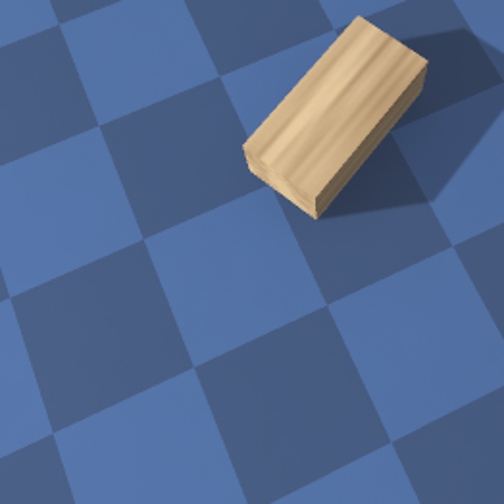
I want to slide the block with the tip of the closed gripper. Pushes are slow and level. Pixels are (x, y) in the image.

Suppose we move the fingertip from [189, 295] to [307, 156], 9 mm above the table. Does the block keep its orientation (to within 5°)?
Yes.
